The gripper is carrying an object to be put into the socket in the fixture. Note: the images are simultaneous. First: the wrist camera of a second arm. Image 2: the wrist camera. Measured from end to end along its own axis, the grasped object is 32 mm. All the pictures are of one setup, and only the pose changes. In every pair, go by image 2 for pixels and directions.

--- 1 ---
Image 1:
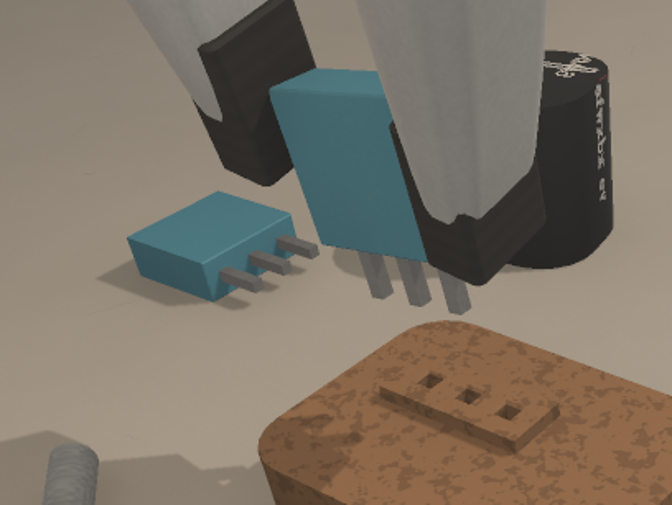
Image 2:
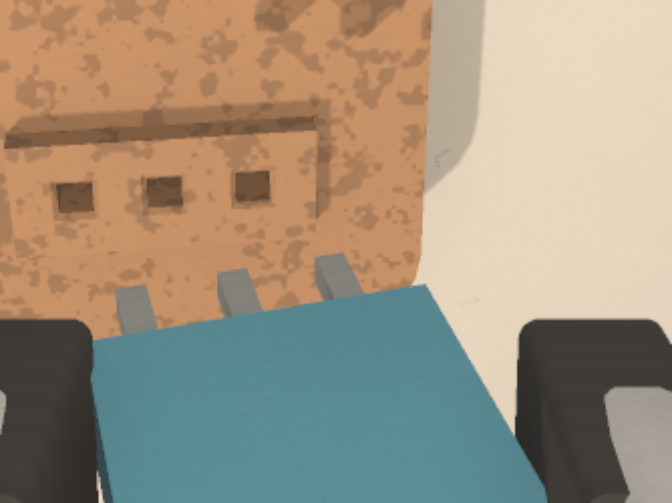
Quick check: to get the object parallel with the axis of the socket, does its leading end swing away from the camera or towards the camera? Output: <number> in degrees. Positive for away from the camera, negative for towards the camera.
0
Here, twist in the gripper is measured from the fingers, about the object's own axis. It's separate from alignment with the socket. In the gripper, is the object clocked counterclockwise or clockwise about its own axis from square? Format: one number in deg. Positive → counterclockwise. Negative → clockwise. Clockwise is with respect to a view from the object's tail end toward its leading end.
0
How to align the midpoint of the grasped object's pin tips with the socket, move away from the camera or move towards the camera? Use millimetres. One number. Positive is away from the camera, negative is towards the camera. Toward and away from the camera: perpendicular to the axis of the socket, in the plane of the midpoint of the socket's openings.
+2
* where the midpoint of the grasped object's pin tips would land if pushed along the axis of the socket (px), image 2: x=220, y=174
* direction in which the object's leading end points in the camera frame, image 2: [-0.26, -0.41, 0.88]

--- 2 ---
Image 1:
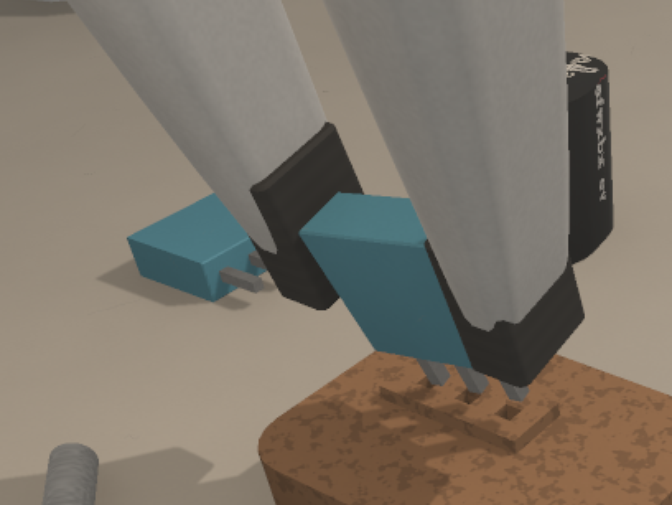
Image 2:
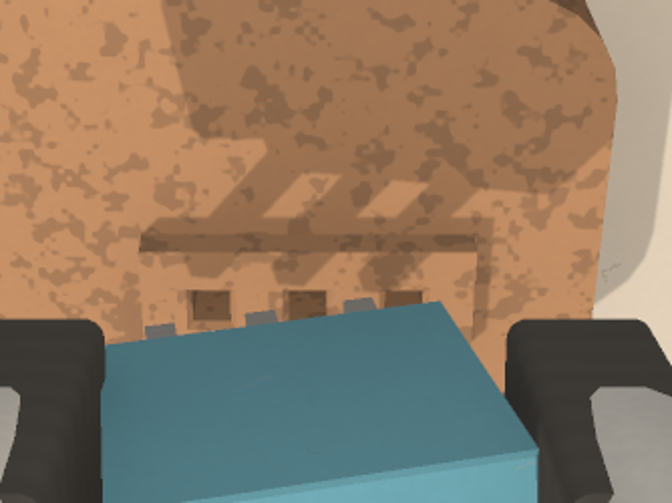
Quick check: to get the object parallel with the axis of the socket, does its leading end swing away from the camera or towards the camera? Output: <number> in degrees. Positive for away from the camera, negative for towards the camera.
-16
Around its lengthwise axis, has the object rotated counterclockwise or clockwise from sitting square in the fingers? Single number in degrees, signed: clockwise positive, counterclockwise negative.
-4
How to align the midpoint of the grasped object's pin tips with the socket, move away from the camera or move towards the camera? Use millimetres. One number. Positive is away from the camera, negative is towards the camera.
+1
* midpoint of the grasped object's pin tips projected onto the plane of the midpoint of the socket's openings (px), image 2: x=261, y=299
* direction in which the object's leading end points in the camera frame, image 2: [-0.16, -0.18, 0.97]
